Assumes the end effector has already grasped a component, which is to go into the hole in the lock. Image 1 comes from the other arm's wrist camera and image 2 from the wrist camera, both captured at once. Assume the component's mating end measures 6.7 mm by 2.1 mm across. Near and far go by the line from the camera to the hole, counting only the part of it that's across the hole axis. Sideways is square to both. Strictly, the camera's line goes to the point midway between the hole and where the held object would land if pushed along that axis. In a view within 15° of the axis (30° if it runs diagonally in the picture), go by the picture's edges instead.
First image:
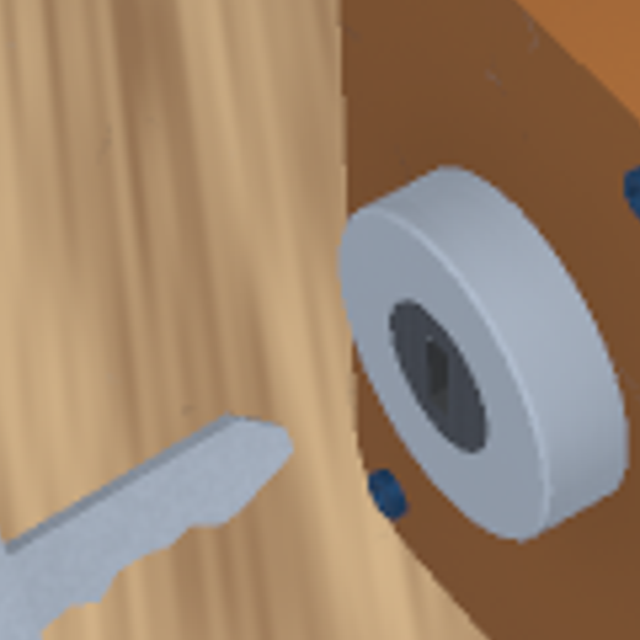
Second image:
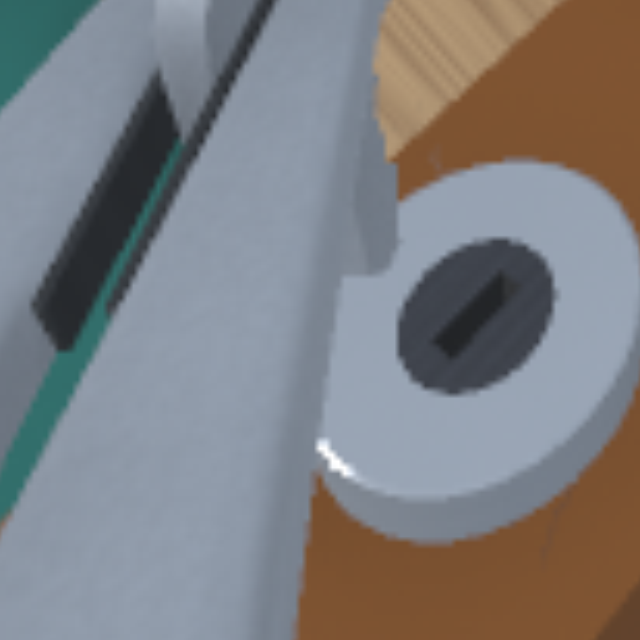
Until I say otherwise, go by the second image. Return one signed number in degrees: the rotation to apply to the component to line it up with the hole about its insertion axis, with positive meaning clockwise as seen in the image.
31
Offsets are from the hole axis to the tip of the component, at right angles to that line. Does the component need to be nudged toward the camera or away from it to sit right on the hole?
Away from it
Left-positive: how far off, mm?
6.1 mm
